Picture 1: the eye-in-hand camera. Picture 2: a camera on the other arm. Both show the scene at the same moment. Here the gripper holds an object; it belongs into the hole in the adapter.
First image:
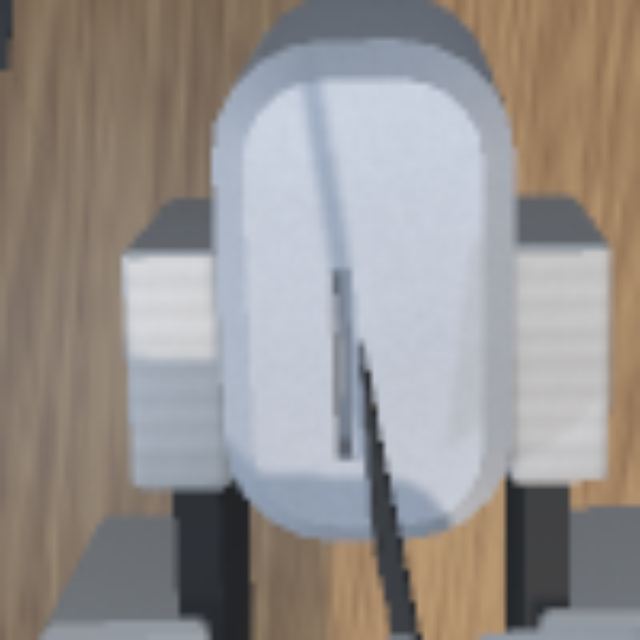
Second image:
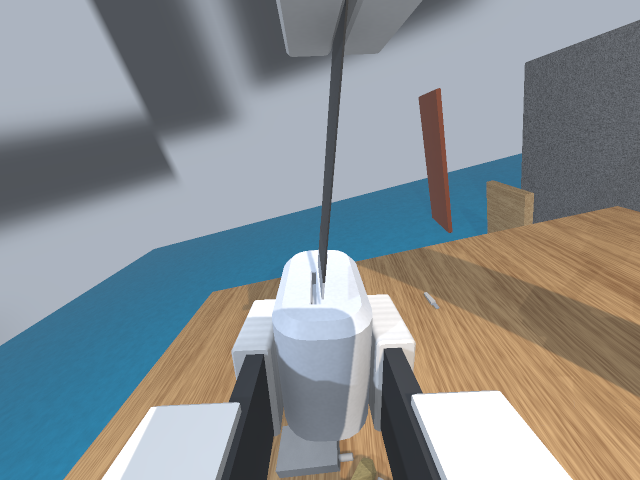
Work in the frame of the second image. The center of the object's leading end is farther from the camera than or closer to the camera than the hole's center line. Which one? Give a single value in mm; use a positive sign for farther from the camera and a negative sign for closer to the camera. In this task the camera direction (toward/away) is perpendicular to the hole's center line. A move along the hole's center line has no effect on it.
-3.4
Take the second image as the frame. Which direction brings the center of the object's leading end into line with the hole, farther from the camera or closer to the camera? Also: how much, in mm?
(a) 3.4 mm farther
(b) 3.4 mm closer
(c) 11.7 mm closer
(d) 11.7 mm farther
a
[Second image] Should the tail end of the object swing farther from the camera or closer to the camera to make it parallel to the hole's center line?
farther
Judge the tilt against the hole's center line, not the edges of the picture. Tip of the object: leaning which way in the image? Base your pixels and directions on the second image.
Left
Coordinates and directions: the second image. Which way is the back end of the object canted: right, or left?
It's canted right.
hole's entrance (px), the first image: (343, 367)
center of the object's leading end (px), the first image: (366, 428)
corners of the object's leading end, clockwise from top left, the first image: (357, 343), (363, 343), (375, 510), (368, 511)
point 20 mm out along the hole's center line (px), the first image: (333, 479)
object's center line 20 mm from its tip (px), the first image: (394, 582)
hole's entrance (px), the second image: (313, 285)
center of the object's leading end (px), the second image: (320, 279)
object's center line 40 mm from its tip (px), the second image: (336, 58)
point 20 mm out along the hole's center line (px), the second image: (309, 203)
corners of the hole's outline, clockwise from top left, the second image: (311, 271), (316, 271), (316, 303), (311, 303)
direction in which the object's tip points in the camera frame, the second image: [-0.06, 0.89, 0.44]
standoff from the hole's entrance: 3.7 mm
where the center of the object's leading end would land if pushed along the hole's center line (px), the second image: (321, 293)
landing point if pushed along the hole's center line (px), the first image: (367, 409)
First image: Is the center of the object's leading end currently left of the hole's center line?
no
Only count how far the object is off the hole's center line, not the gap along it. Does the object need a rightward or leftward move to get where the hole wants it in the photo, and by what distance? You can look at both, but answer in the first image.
Leftward, 1.9 mm
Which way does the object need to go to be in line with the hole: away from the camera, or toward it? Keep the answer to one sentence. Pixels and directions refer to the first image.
It needs to go toward the camera.
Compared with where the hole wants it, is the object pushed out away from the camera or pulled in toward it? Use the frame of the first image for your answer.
Pushed out
